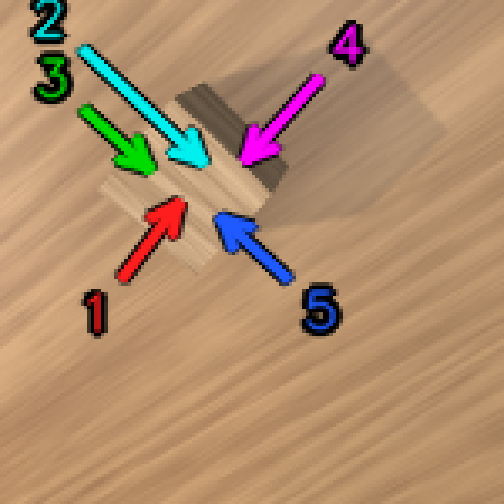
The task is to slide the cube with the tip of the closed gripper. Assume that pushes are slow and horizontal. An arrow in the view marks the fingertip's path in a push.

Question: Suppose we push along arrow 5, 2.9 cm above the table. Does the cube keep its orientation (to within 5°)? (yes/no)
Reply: yes
